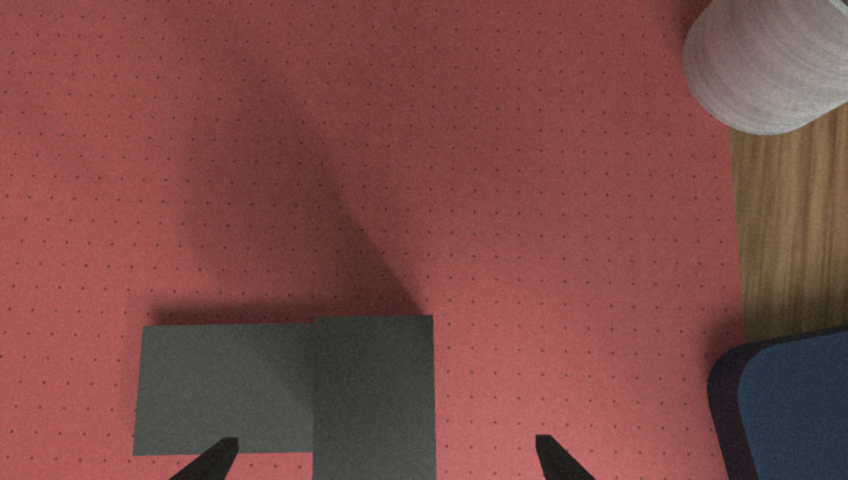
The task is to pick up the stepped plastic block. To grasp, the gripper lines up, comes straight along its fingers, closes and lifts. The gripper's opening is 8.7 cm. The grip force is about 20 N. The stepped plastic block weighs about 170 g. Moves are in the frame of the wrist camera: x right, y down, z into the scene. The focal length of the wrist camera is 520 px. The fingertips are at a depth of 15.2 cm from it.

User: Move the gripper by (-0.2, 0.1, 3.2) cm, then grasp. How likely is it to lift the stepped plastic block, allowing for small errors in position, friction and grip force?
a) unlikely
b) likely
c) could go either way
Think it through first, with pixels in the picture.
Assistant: Open fingertips: (263, 410) and (509, 408)
Their height above the table: 4.4 cm
Way in: clear.
The fingers overlap it by 2.7 cm from their tips.
Width at the pads: 3.7 cm
Once gripped, the pads press on it head-on.
Weight: about 170 g
Center of mass: (339, 388)
The pads can hold that.
Answer: b

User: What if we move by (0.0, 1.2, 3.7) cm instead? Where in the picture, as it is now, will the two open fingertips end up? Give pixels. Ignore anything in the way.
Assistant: (274, 436) and (513, 433)

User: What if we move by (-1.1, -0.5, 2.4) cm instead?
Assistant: (232, 400) and (489, 398)
